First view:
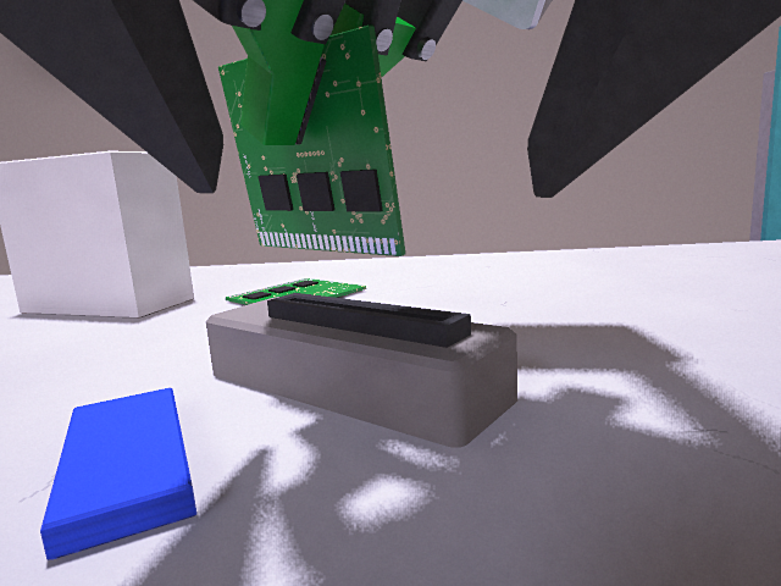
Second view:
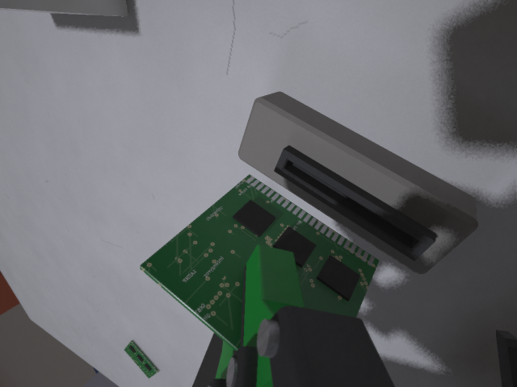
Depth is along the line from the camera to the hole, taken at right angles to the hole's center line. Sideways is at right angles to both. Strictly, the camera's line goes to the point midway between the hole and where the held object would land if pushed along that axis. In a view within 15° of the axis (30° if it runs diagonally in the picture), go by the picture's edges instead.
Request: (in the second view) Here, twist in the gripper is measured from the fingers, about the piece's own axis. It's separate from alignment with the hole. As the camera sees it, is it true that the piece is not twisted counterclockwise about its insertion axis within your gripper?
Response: No

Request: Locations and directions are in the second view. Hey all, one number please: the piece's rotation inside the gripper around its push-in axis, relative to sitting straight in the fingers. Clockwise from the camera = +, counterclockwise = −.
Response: -2.6°

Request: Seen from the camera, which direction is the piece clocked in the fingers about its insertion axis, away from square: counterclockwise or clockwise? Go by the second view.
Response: counterclockwise

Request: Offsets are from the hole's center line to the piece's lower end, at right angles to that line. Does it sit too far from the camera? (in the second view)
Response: Yes.

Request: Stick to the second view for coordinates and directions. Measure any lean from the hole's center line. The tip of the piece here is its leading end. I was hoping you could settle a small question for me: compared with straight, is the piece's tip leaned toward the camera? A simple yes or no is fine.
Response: Yes

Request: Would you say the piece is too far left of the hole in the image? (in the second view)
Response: Yes

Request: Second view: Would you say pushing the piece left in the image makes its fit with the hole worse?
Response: Yes
